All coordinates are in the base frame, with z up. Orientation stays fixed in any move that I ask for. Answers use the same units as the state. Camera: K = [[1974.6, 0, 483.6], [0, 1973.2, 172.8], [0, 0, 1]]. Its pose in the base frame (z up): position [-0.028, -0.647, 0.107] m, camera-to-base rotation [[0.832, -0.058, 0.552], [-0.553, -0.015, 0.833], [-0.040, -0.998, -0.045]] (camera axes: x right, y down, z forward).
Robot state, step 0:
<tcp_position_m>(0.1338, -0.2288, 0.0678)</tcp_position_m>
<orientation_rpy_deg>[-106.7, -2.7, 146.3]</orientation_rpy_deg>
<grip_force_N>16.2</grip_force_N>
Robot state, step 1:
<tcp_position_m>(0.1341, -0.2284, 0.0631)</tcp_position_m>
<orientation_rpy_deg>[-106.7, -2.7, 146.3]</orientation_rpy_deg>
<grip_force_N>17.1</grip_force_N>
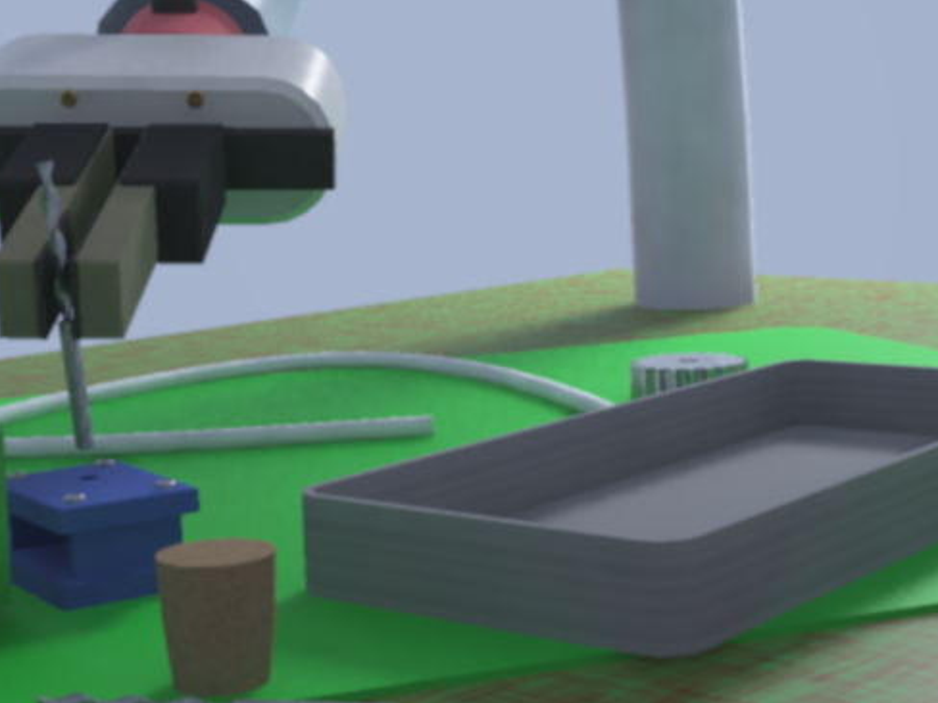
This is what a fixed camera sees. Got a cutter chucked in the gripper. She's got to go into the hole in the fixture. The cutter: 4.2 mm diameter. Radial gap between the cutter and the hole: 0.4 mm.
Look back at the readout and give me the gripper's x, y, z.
(0.1341, -0.2284, 0.0631)
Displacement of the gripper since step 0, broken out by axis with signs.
(0.0003, 0.0004, -0.0047)
